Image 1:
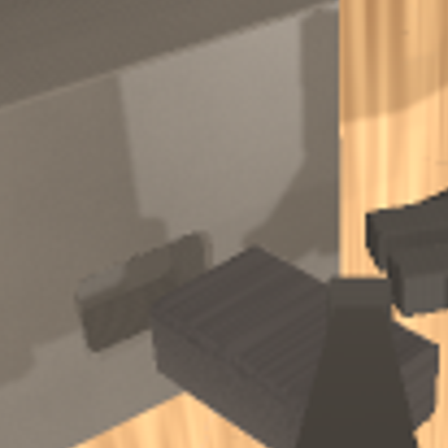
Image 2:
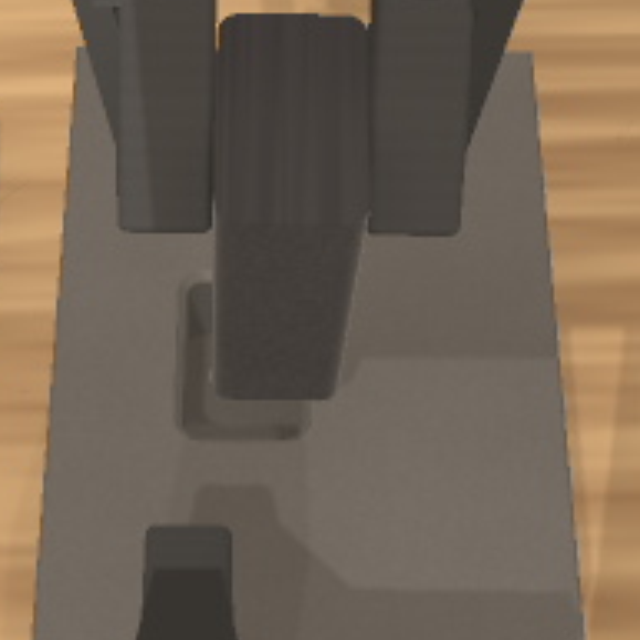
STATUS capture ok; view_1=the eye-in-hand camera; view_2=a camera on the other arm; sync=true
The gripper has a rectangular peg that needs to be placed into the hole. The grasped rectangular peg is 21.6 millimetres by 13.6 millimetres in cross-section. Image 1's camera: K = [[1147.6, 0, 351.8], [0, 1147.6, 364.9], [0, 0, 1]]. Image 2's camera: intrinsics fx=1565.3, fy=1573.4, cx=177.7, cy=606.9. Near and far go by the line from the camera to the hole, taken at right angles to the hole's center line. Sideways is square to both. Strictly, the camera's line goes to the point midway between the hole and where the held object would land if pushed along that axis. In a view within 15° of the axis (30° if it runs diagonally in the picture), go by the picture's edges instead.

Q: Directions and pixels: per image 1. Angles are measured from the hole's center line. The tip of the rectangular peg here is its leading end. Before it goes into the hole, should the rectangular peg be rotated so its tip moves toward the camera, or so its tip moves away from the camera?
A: It should be rotated so its tip moves away from the camera.

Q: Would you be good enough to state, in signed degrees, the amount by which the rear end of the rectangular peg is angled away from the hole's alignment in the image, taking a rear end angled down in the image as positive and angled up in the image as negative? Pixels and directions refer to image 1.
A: -6°

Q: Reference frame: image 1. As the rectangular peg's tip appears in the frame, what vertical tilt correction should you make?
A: Tip tilted up
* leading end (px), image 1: (211, 309)
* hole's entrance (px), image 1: (149, 295)
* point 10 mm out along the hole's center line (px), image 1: (185, 326)
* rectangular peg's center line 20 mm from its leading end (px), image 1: (309, 370)
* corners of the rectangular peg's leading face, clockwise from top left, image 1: (147, 304), (263, 240), (267, 314), (158, 380)
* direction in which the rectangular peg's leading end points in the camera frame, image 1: [-0.73, -0.44, 0.53]
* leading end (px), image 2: (275, 309)
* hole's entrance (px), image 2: (243, 353)
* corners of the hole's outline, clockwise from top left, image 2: (186, 276), (302, 277), (303, 434), (181, 433)
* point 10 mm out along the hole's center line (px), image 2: (245, 300)
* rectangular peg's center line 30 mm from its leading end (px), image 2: (290, 141)
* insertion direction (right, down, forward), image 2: [0.02, 0.43, 0.90]
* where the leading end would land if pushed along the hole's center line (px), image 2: (271, 375)
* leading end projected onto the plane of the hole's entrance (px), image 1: (163, 270)

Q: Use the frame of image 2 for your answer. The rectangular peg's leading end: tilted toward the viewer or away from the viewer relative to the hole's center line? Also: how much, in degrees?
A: away, 7°
